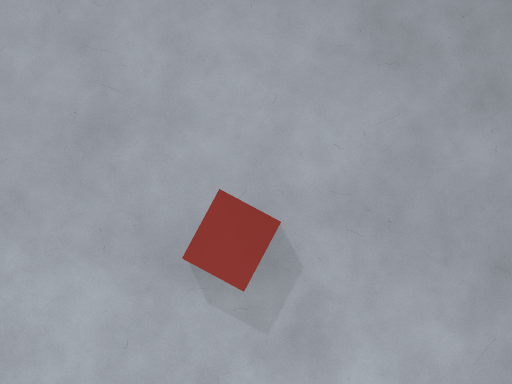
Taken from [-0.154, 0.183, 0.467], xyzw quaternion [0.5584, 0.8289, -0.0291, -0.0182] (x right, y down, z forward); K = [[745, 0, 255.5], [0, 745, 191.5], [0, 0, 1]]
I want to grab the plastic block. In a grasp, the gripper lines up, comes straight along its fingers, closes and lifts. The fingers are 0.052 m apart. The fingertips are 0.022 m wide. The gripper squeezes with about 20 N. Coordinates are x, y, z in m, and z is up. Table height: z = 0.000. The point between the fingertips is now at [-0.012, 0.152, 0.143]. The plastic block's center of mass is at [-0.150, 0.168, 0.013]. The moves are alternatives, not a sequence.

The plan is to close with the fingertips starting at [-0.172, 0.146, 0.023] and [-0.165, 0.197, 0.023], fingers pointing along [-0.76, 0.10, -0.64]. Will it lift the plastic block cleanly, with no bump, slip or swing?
Yes

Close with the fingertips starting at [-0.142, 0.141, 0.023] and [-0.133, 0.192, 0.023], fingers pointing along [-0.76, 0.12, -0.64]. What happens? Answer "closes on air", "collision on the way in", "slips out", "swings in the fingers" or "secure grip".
secure grip

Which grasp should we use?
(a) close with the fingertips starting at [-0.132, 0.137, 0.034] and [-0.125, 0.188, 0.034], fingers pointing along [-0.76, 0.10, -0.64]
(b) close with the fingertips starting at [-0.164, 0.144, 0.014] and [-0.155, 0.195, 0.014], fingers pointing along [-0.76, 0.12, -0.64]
(b)

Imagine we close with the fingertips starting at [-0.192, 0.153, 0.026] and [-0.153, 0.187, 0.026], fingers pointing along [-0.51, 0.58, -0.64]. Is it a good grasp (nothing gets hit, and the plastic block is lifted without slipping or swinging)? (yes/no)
no

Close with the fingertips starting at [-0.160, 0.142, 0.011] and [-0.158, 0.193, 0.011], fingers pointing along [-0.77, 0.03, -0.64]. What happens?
It's held firmly, and lifts cleanly.

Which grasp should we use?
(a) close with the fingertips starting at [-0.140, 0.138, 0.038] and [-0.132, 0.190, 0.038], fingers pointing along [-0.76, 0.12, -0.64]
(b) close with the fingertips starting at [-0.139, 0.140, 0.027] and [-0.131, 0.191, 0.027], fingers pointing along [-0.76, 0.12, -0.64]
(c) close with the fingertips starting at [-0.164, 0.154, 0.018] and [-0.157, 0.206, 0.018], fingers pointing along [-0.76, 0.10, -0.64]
(b)

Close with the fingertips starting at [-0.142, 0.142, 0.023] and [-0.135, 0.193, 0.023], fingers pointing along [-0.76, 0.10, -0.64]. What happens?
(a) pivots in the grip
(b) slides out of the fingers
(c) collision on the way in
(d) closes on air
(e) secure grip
e
